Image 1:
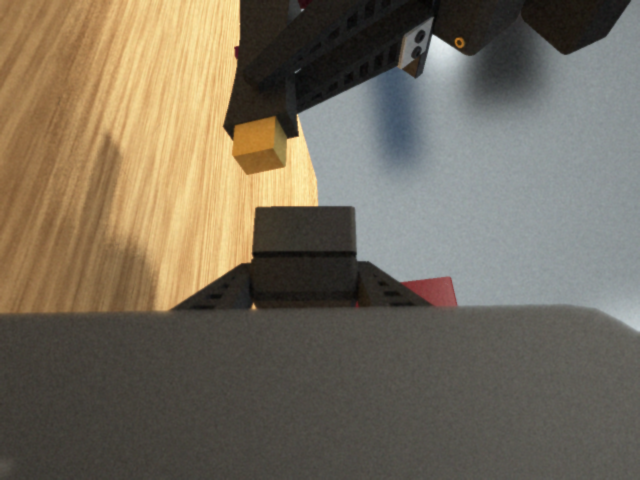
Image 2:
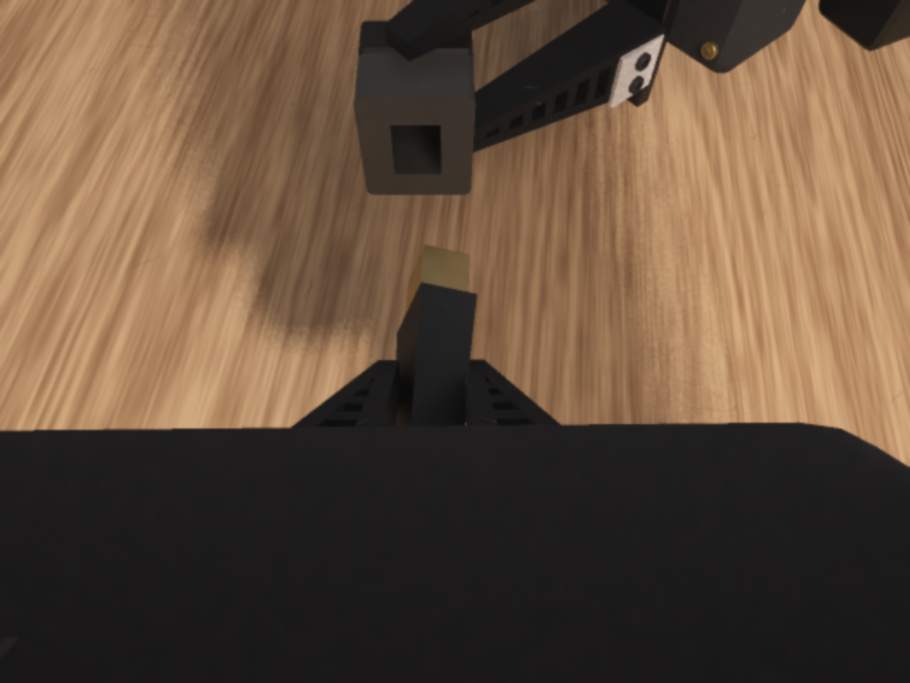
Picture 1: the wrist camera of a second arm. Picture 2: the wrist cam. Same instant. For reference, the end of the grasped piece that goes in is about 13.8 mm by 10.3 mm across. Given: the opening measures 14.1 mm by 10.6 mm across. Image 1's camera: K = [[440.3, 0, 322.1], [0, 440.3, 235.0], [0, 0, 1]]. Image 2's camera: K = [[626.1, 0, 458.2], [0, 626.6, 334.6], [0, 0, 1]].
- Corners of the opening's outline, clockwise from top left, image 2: [390, 125], [441, 125], [441, 174], [394, 174]
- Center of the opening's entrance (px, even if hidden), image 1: [306, 226]
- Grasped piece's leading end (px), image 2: [438, 266]
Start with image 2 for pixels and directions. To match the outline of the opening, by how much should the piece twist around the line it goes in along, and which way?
Anticlockwise, 16.2°.
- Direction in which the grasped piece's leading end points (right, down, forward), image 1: [0.01, 0.87, -0.49]
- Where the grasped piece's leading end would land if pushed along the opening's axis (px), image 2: [438, 197]
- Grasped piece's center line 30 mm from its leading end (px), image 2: [429, 389]
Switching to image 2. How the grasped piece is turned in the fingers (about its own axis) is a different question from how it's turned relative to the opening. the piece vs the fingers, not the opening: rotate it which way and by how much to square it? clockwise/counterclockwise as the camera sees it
counterclockwise, 16.1°
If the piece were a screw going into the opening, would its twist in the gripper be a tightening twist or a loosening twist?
It would be a tightening twist of 16.1 degrees.
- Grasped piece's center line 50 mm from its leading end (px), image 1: [267, 54]
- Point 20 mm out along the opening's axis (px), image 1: [307, 170]
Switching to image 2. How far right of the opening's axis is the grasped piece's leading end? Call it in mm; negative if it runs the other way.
4.9
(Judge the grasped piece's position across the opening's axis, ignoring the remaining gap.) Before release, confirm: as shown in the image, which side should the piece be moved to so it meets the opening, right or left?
Left
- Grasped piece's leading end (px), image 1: [259, 162]
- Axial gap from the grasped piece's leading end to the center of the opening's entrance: 20.1 mm
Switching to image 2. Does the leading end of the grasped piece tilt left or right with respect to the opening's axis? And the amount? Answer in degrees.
Right, 3.8°
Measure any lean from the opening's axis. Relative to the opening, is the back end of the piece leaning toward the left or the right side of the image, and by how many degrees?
Toward the left side, 3.8 degrees
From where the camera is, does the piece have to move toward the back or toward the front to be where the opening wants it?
front
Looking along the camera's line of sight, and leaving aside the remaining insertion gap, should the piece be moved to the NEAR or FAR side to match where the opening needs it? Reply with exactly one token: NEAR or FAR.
NEAR
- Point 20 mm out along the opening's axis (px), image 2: [415, 222]
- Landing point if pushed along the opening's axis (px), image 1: [255, 219]
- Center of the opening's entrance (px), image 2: [416, 150]
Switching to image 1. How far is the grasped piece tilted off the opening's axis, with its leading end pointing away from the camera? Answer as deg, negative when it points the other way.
-3.9
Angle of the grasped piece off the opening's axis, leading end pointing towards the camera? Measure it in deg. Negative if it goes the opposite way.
3.9
